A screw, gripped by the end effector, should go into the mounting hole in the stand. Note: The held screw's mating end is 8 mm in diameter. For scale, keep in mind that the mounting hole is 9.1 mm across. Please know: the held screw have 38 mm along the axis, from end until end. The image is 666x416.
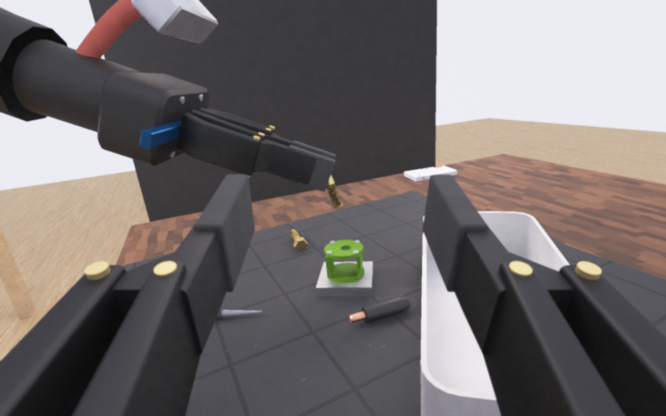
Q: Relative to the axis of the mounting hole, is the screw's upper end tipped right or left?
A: left
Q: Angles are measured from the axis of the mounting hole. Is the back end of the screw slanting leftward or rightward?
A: It slants leftward.
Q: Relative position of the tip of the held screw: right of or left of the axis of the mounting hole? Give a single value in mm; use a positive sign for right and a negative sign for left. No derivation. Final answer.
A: -3
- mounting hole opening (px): [346, 247]
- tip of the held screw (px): [338, 206]
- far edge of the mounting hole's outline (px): [345, 245]
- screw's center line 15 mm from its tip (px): [331, 188]
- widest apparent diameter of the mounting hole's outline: 11 px
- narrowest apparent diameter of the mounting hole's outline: 5 px
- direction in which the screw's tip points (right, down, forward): [0.37, 0.91, 0.16]
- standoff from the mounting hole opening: 37 mm
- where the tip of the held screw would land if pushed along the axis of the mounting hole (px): [342, 249]
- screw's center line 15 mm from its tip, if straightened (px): [337, 188]
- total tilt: 19°
